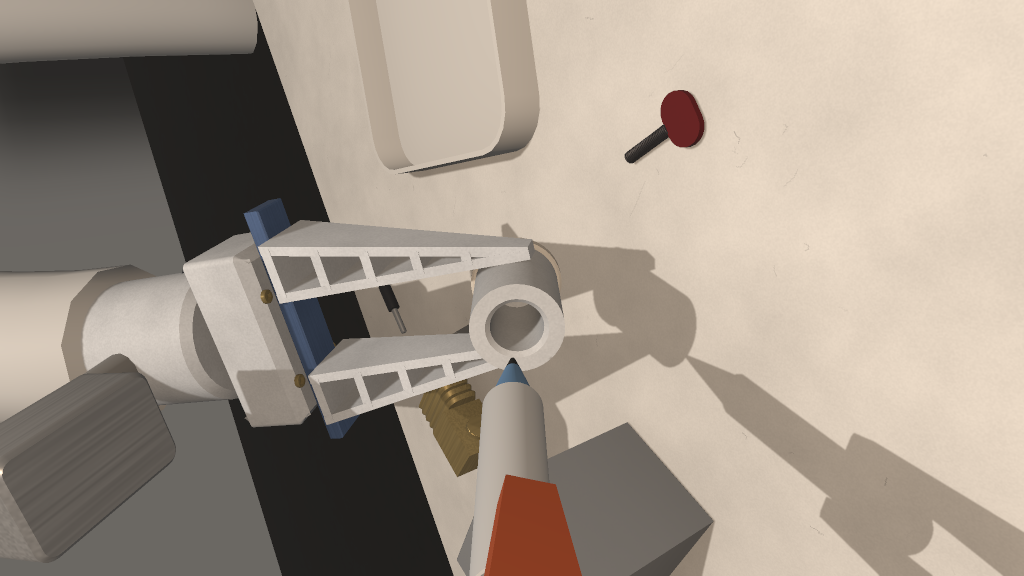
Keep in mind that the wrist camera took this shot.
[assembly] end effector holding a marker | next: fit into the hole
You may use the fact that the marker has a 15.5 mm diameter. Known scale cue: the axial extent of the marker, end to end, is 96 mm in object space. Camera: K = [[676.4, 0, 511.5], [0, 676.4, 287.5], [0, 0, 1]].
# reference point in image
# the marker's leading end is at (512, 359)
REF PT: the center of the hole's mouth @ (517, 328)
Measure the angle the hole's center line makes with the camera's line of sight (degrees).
25 deg
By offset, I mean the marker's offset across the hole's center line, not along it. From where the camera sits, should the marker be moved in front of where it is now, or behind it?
in front
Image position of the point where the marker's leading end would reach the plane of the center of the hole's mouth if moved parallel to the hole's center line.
(512, 344)
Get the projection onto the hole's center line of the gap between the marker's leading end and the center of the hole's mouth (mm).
10.3 mm
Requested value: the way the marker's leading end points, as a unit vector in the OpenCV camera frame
[0.00, -0.37, 0.93]
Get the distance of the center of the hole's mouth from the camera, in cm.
20.4 cm
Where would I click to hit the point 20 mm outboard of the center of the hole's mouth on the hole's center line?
(517, 359)
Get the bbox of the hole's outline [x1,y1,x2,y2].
[489, 303, 544, 353]
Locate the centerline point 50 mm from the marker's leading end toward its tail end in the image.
(512, 465)
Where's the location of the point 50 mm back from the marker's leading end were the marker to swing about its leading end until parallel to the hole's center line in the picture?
(512, 465)
